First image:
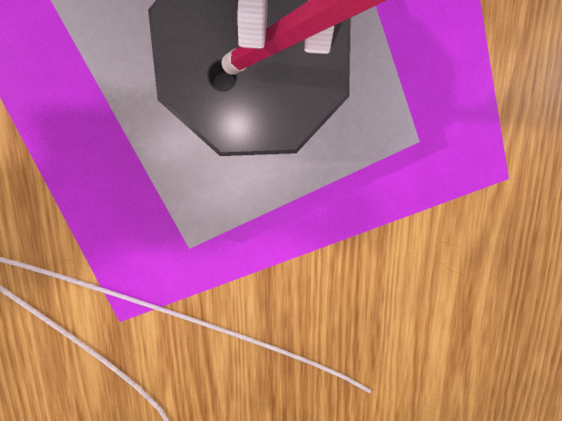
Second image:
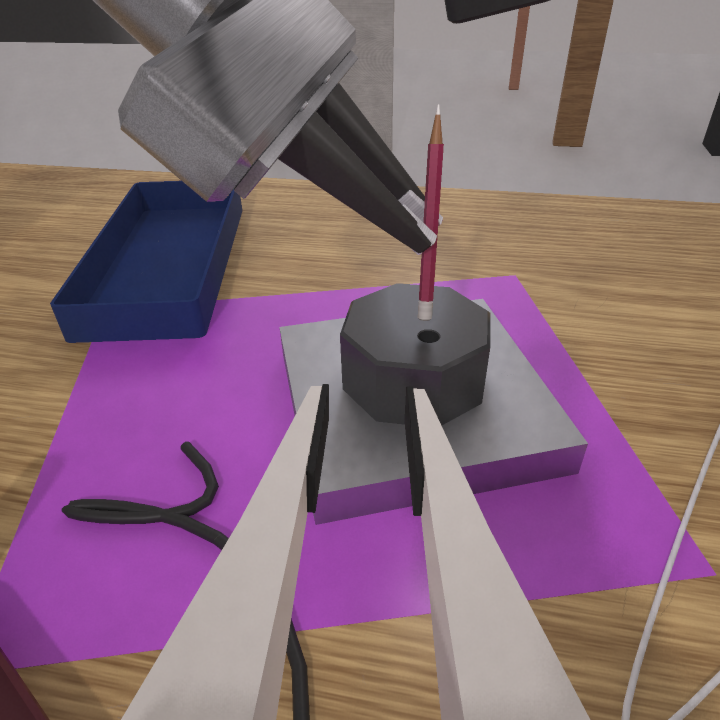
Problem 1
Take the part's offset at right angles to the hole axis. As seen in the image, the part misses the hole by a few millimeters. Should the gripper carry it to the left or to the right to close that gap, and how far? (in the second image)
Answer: To the right, 3 mm
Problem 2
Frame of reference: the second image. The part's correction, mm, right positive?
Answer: 3 mm
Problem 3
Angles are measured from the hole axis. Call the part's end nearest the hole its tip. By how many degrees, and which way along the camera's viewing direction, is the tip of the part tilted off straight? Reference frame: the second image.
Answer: 19° toward the camera
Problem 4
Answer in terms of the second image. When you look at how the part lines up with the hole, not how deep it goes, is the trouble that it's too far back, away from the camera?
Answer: Yes
